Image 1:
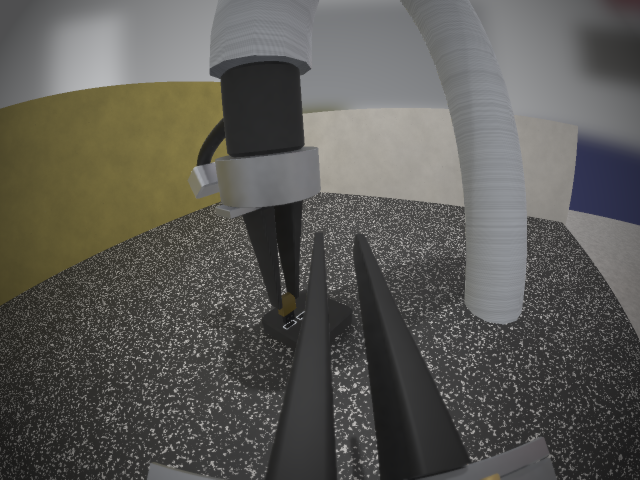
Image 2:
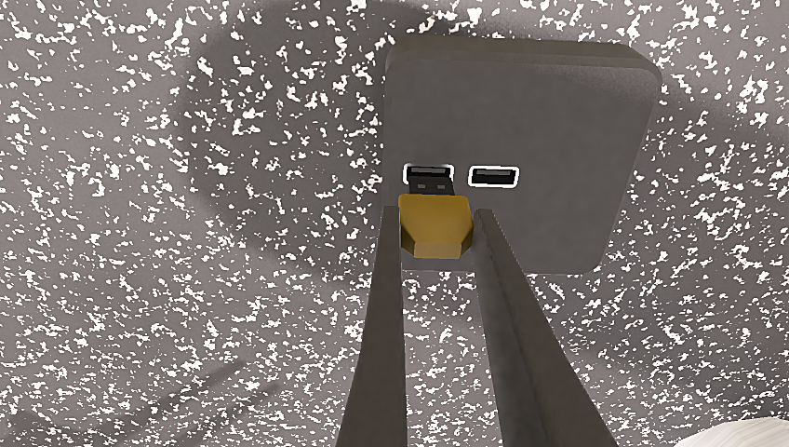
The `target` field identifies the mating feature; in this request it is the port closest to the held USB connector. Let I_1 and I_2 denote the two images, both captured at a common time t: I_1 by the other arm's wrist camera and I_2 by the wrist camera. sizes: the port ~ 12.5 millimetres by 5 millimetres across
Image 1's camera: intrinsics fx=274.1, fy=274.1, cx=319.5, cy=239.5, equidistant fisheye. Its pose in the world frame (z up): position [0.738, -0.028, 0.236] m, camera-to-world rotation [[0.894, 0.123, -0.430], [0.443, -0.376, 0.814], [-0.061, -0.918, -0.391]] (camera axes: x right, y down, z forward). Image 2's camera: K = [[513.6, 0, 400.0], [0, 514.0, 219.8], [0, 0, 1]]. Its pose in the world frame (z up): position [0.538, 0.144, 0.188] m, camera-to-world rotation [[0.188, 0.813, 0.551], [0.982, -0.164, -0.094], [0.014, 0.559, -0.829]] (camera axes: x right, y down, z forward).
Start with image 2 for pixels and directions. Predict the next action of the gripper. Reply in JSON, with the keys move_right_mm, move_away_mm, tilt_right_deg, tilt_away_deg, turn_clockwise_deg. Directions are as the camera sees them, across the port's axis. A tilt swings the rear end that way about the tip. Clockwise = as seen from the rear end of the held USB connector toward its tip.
{"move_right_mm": 0.0, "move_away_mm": 0.0, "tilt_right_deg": 0, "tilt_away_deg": 0, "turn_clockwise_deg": 0}
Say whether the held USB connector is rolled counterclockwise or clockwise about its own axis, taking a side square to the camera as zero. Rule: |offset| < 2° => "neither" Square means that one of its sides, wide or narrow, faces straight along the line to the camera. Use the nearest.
Clockwise
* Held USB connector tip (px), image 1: [289, 320]
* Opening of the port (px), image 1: [289, 324]
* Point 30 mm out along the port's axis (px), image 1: [285, 300]
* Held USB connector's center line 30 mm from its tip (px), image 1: [285, 295]
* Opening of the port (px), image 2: [428, 174]
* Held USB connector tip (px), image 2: [429, 183]
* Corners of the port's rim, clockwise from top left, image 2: [407, 165], [450, 167], [449, 182], [406, 181]
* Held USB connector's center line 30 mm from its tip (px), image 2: [437, 248]
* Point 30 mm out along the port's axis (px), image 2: [435, 235]
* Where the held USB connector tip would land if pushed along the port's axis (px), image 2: [428, 174]
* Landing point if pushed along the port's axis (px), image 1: [289, 324]
